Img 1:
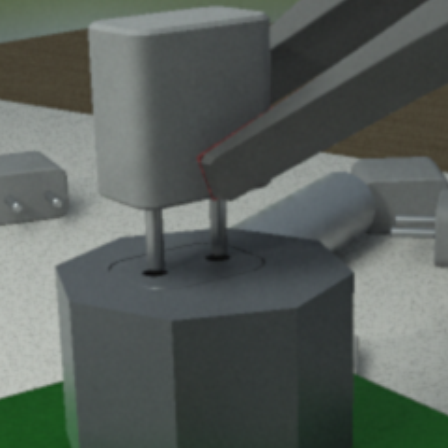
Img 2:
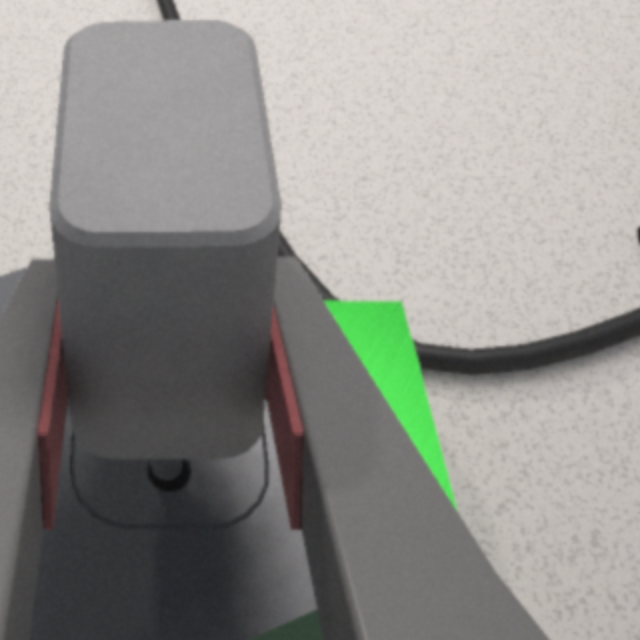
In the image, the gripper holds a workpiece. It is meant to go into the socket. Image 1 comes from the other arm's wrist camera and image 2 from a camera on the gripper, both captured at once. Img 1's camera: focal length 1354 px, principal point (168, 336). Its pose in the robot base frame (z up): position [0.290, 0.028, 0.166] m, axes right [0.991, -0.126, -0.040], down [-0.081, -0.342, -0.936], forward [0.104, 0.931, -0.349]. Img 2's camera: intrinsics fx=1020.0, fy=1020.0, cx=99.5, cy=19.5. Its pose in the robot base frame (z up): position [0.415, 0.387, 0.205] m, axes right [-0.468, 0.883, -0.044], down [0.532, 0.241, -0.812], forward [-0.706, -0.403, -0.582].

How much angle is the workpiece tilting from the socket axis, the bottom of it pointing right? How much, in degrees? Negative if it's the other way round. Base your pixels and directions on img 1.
0.0
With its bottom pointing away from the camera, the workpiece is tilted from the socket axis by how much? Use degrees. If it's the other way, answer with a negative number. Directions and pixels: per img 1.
0.0
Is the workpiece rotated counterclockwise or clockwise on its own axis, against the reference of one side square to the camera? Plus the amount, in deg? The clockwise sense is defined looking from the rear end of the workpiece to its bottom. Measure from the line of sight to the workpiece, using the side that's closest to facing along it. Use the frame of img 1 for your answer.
Counterclockwise, 33.8°
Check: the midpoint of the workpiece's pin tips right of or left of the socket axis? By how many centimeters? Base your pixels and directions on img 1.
Right, 0.03 cm
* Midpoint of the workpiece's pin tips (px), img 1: (188, 261)
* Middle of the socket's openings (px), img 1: (187, 265)
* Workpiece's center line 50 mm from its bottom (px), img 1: (180, 59)
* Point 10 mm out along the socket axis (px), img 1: (185, 226)
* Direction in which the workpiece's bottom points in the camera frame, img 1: [0.04, 0.94, 0.35]
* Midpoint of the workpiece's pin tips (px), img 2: (164, 409)
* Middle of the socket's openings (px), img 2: (167, 412)
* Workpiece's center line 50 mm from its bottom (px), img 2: (162, 171)
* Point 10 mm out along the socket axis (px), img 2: (167, 372)
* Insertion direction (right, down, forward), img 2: [0.04, 0.81, 0.58]
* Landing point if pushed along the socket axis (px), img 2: (164, 413)
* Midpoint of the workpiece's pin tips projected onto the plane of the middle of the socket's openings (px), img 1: (188, 265)
